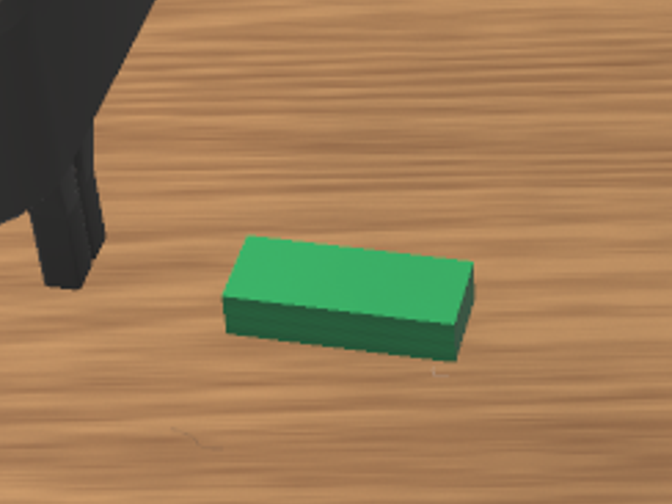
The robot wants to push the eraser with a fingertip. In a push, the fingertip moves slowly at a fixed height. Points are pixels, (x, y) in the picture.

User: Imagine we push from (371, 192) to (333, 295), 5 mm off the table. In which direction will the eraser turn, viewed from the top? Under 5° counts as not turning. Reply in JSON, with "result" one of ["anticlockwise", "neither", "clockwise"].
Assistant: {"result": "anticlockwise"}

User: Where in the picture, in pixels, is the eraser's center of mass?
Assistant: (349, 298)
